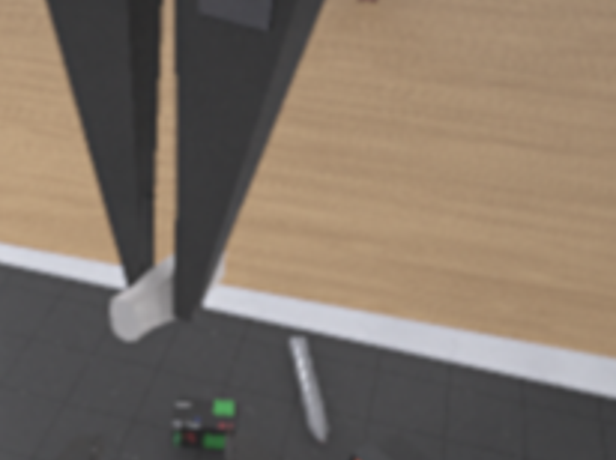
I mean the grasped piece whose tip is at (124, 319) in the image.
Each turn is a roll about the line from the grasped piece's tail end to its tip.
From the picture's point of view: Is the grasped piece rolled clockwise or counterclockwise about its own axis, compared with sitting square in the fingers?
counterclockwise
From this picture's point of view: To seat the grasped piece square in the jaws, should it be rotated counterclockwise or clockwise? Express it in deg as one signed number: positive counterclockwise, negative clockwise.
-9
